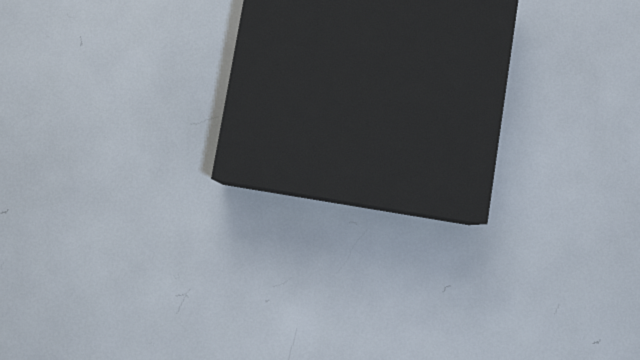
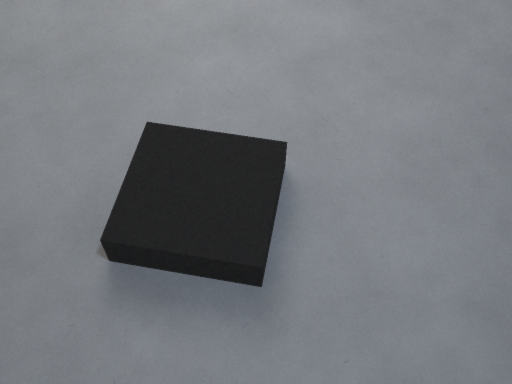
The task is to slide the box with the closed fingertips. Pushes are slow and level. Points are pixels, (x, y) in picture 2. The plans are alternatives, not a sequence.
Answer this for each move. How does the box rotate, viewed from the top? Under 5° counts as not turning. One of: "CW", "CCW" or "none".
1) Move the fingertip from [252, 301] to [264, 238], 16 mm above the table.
CCW
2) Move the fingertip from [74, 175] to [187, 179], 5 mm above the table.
CW
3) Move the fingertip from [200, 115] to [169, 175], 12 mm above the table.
CCW
